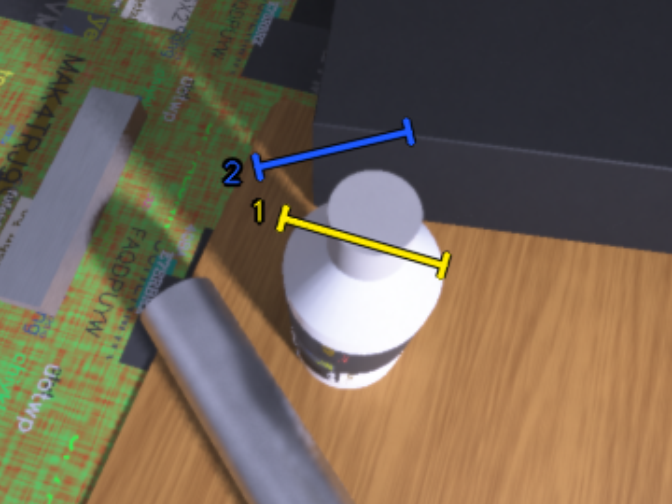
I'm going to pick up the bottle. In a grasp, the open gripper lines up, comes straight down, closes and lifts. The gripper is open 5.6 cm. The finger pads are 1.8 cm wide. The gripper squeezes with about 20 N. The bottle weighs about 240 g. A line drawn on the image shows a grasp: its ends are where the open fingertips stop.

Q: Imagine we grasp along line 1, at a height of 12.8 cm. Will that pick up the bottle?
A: Yes
